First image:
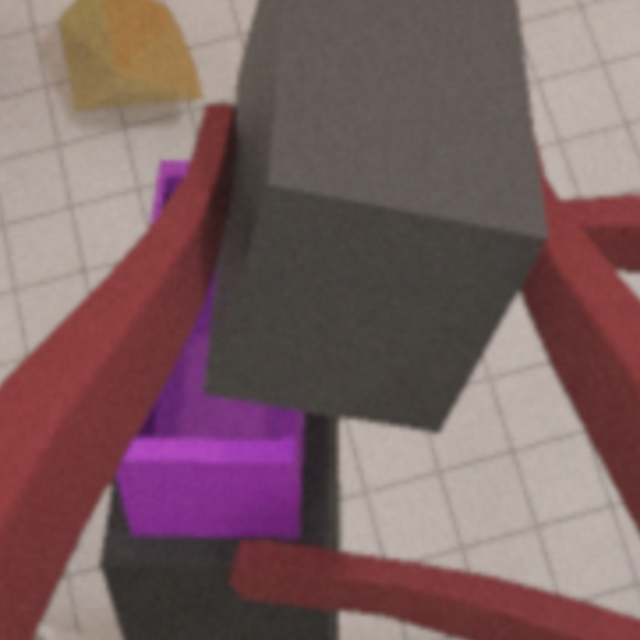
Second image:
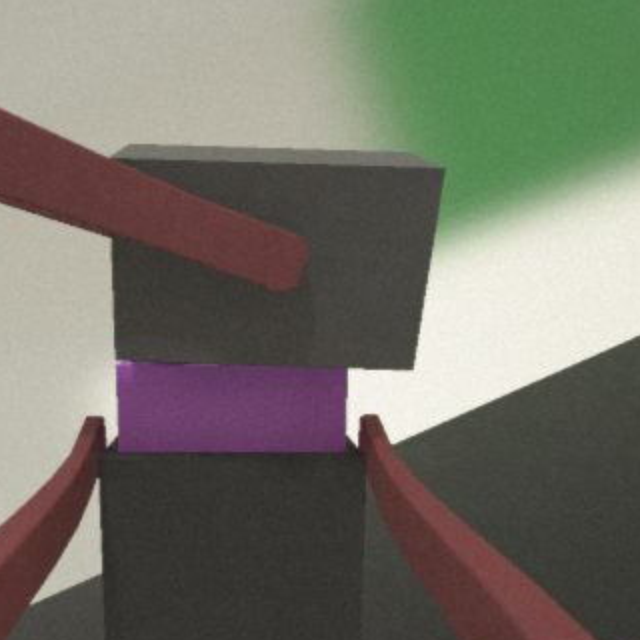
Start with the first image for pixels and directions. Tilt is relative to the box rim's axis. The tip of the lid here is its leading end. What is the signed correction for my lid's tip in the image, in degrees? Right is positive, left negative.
15°

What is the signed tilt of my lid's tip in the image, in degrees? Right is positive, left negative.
-15°

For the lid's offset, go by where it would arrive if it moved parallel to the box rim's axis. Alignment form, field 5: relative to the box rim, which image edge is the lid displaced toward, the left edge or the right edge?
Right edge

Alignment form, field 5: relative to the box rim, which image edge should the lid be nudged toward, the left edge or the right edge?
Left edge

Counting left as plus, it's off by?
-12.7 mm

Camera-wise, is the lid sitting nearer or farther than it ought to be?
farther
